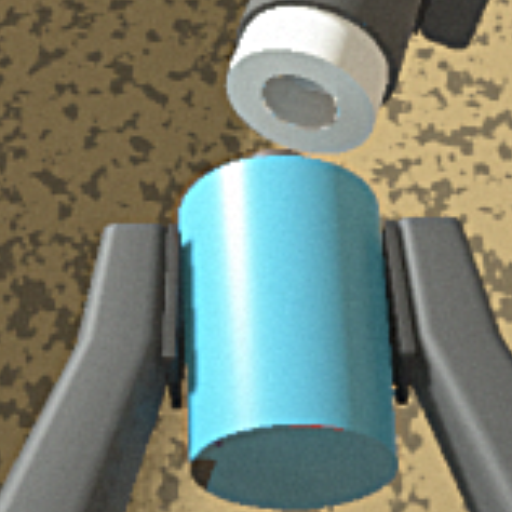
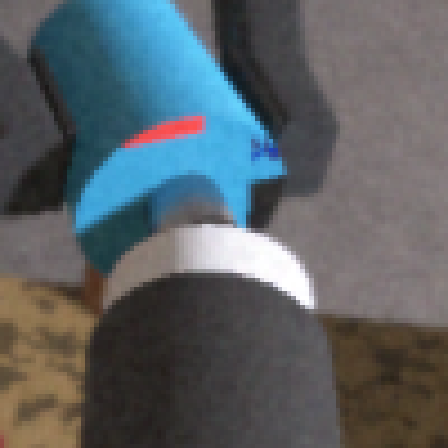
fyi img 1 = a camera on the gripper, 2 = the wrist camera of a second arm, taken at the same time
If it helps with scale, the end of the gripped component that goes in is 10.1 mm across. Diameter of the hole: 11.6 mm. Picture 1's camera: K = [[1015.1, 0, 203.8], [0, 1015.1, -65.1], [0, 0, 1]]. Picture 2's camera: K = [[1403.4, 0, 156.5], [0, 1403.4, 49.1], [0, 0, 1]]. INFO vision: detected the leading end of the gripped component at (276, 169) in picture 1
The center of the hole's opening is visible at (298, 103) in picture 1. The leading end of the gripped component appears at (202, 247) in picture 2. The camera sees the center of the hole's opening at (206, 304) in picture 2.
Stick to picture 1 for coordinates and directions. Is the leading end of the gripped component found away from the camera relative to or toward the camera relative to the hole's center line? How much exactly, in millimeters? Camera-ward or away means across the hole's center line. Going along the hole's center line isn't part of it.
away, 1.4 mm
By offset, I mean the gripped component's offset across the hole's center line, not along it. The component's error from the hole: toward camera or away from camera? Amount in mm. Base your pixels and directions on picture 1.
Away from camera, 1.4 mm.
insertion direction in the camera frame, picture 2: [-0.02, 0.54, -0.84]
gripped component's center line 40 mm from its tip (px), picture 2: (107, 57)
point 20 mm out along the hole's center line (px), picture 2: (205, 192)
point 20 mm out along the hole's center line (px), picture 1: (257, 212)
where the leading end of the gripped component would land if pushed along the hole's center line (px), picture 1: (299, 109)
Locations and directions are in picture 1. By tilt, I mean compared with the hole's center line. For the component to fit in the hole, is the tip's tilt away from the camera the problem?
Yes
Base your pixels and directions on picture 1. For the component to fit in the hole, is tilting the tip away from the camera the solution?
No
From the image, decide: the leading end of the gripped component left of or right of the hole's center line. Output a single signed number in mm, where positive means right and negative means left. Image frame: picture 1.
0.4
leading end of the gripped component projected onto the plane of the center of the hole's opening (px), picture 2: (203, 314)
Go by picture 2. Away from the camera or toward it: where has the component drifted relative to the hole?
Away from it
